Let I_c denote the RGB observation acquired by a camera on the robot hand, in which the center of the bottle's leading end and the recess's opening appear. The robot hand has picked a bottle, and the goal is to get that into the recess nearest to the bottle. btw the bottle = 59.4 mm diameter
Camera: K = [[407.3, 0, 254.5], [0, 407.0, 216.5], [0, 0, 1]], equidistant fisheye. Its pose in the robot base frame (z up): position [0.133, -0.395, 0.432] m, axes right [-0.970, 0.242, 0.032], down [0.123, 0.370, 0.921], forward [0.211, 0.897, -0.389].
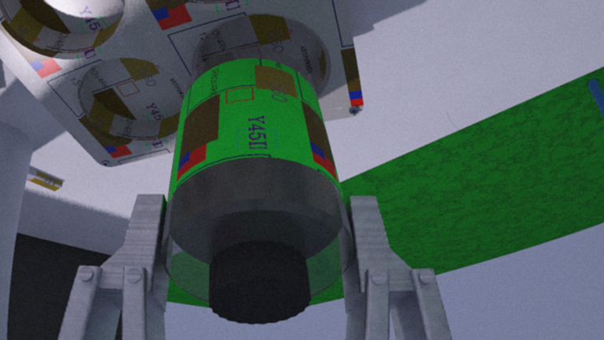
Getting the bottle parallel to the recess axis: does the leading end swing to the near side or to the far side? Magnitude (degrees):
Near side, 9°
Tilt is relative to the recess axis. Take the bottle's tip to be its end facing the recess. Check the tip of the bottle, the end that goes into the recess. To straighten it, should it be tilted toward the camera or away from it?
Toward the camera
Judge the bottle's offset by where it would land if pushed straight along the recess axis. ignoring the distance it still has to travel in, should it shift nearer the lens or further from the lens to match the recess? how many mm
nearer the lens, 6.7 mm
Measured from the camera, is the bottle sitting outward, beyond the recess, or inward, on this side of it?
Outward
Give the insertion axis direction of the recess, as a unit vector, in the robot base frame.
[-0.01, 0.13, -0.99]
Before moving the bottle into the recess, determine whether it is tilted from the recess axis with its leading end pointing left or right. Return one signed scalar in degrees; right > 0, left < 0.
-3
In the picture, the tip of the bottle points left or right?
left
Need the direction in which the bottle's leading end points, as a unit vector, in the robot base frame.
[0.08, 0.27, -0.96]
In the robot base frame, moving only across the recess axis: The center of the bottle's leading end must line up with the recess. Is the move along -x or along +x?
-x
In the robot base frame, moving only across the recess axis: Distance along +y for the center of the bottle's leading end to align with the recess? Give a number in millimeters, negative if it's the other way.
-5.2
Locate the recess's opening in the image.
[261, 71]
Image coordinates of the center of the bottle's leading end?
[249, 102]
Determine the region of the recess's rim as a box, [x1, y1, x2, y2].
[195, 17, 326, 116]
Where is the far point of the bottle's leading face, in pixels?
[250, 147]
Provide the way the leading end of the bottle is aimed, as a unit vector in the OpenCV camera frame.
[-0.04, -0.77, 0.63]
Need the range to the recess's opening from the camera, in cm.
19.1 cm
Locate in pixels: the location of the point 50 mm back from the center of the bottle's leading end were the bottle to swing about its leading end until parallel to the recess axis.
[247, 194]
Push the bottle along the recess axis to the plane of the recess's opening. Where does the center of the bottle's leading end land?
[250, 82]
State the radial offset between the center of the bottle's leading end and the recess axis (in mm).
8.5 mm
